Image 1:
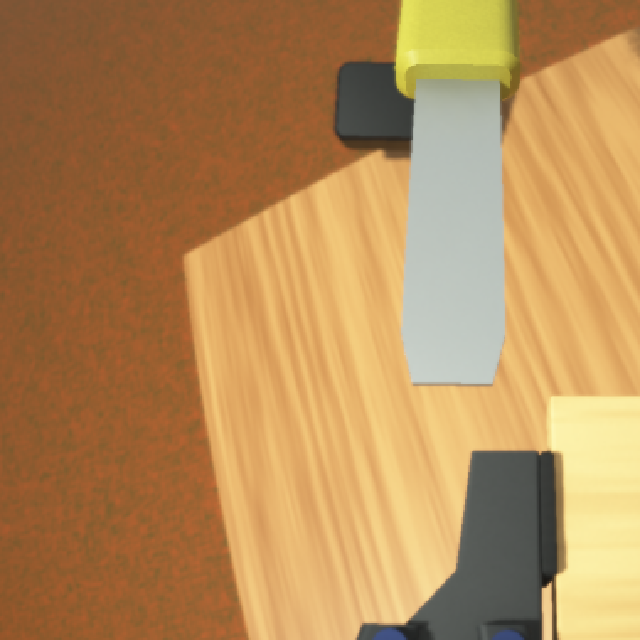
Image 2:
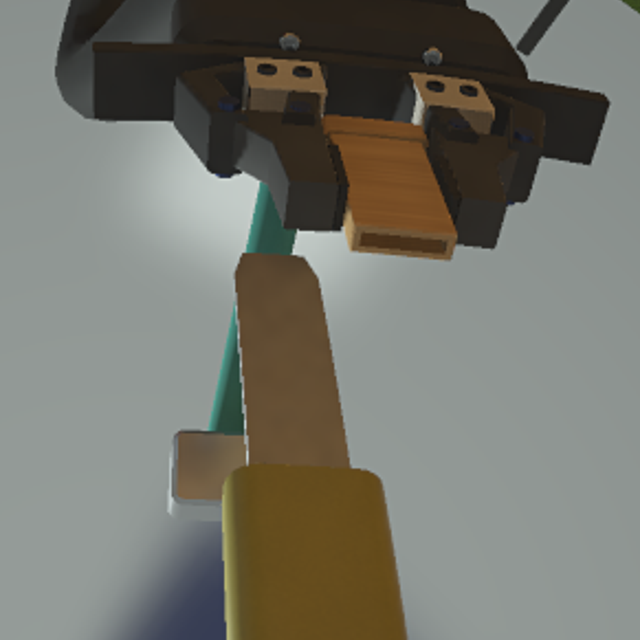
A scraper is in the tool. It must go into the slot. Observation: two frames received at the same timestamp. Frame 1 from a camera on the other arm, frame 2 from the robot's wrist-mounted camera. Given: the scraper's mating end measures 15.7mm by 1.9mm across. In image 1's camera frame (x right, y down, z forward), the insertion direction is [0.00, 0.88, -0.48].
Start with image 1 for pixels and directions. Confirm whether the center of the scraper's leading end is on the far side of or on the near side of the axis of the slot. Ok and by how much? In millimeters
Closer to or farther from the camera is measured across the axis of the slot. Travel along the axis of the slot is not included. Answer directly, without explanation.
7.5 mm to the near side
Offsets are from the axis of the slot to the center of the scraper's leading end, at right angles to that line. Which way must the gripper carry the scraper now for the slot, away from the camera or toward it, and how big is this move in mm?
Away from the camera, 7.5 mm.
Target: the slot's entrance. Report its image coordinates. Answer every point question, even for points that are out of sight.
(613, 403)
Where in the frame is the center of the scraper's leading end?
(452, 384)
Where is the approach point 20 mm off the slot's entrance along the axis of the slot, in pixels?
(604, 291)
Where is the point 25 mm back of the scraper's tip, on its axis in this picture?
(454, 242)
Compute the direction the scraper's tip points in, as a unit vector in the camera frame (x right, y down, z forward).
[0.00, 0.88, -0.48]
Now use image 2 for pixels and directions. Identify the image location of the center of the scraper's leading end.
(272, 256)
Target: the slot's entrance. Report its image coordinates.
(403, 243)
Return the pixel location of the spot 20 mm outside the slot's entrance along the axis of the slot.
(422, 304)
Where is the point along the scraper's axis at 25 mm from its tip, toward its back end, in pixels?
(283, 335)
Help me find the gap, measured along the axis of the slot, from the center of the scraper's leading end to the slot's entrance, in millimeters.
0.7
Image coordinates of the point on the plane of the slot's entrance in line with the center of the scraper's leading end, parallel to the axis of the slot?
(272, 254)
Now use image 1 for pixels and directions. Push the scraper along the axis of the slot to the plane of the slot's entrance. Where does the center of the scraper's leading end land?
(452, 389)
